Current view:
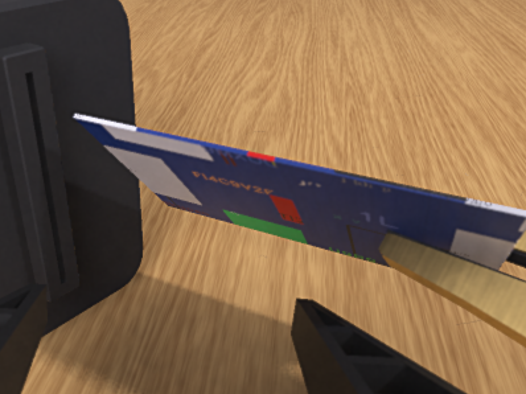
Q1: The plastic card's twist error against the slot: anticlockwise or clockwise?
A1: The twist error is anticlockwise.
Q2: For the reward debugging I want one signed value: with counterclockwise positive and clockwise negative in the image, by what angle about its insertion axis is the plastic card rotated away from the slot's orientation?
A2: 43°
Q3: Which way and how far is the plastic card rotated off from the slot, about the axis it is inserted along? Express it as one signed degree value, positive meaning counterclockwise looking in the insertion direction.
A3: +43°
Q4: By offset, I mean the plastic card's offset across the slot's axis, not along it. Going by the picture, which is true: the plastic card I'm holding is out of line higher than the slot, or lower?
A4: higher
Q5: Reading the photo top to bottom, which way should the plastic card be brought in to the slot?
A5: Toward the bottom
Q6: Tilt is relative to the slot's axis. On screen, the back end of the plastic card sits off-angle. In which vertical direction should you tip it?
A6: Down
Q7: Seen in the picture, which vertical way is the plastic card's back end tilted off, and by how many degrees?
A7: Up, 9°
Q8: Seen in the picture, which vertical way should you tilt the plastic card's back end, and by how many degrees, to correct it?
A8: Down, 9°
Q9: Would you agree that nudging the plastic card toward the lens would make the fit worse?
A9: No
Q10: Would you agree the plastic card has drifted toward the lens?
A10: No
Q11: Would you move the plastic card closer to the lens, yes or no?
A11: Yes
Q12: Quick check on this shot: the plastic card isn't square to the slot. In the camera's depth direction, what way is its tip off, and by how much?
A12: Toward the camera, 10°
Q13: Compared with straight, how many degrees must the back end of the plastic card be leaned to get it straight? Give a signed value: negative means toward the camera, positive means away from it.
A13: -10°
